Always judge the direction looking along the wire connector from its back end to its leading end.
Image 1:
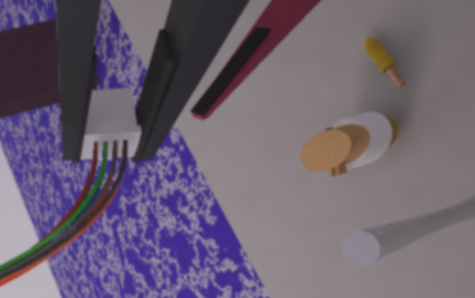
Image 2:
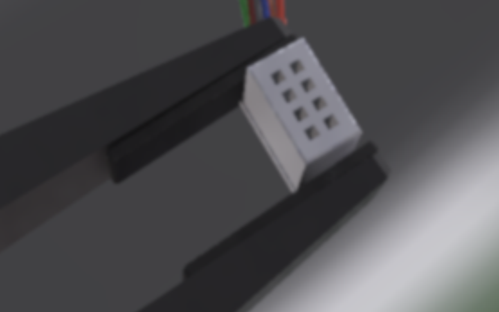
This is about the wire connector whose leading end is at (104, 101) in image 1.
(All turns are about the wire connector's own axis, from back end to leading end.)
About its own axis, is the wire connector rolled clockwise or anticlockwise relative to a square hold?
anticlockwise
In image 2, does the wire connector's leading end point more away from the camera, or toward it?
toward
